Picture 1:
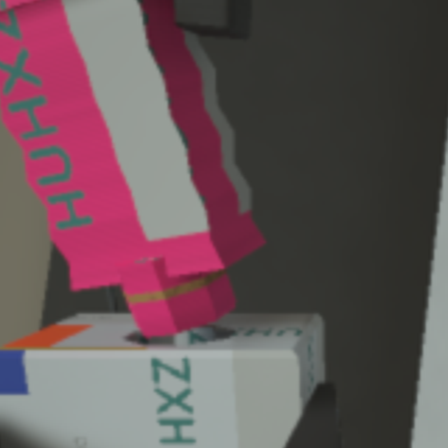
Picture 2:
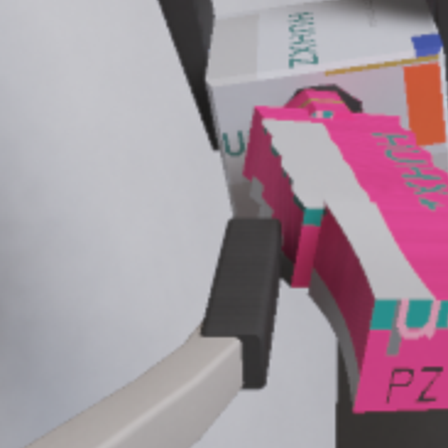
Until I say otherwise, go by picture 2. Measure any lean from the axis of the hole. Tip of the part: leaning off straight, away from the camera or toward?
Away
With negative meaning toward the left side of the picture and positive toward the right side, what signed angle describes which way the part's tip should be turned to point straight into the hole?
+12°
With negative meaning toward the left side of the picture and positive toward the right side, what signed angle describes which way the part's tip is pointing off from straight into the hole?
-12°
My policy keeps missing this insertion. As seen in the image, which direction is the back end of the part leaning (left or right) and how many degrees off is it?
Right, 12 degrees
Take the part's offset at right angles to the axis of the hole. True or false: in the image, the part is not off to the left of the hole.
False
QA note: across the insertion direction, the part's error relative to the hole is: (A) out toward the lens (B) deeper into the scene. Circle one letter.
A
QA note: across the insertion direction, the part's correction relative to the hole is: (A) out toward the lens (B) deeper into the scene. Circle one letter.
B
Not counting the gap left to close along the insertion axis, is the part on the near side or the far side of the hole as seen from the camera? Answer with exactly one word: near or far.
near
